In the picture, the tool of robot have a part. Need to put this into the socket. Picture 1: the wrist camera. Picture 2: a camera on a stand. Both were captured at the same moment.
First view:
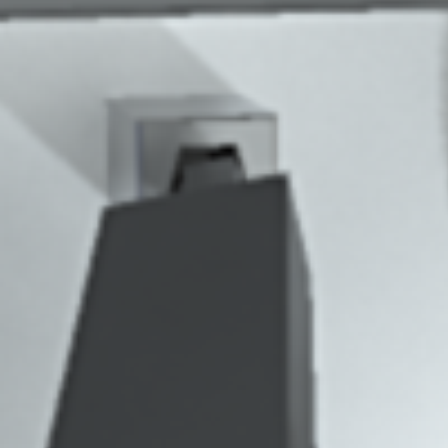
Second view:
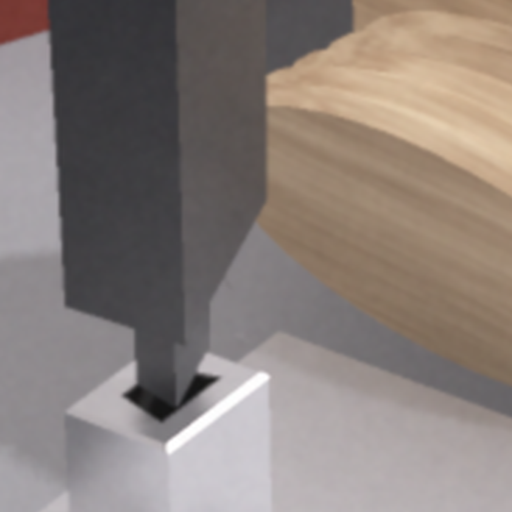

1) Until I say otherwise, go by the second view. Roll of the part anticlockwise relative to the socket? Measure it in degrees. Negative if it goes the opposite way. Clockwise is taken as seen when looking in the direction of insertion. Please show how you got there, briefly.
Across its leading end, its midline runs from (151, 369) to (190, 382)
Matched to the socket, that would run from (153, 365) to (187, 385)
So it's rolled about 13° anticlockwise
So: 13

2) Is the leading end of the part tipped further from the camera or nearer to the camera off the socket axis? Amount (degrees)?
19 degrees further
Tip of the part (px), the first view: (214, 178)
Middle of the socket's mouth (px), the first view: (208, 172)
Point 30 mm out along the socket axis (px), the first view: (293, 233)
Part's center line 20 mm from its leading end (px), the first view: (205, 265)
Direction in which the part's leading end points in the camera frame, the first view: [-0.01, -0.38, 0.93]
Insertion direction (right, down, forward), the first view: [-0.27, -0.18, 0.95]
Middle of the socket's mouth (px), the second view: (166, 390)
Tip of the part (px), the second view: (170, 375)
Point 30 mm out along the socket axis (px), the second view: (155, 62)
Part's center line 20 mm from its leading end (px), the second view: (165, 213)
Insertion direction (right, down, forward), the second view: [0.05, 0.83, 0.55]
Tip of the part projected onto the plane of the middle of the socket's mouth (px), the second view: (171, 390)
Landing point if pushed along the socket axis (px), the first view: (210, 175)
